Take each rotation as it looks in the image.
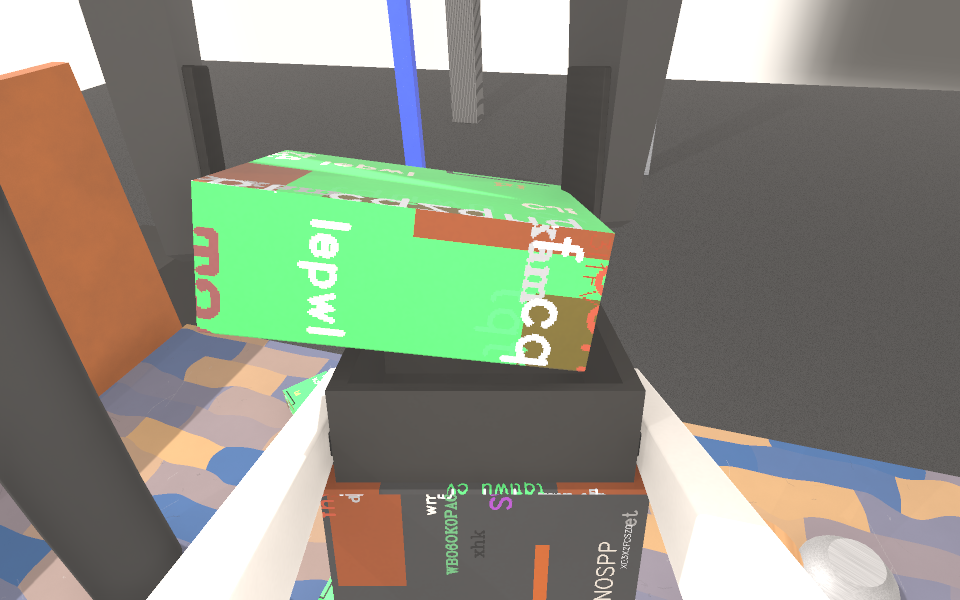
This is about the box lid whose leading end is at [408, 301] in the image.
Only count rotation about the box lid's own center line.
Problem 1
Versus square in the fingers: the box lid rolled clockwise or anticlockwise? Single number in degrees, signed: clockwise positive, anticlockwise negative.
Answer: +14

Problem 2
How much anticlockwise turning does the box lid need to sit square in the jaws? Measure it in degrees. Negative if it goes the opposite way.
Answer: +14
